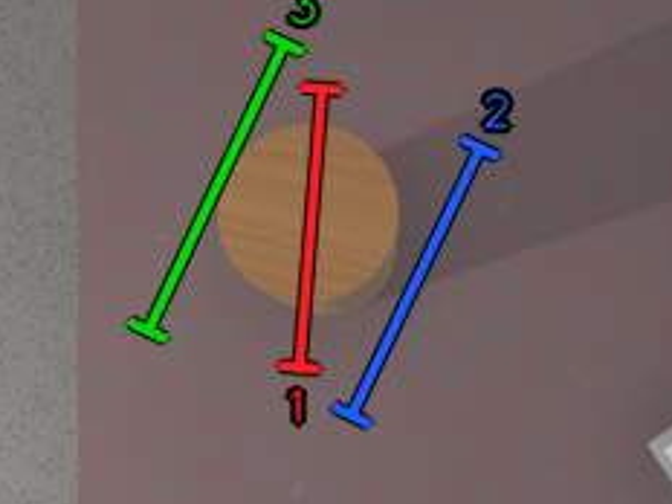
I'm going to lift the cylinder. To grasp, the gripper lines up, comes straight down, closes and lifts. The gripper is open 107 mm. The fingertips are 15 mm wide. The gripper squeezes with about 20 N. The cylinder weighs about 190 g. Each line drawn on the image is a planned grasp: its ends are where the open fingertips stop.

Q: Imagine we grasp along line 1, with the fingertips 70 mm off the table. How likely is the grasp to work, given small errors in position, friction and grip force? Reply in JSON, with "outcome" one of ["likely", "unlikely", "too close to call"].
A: {"outcome": "likely"}
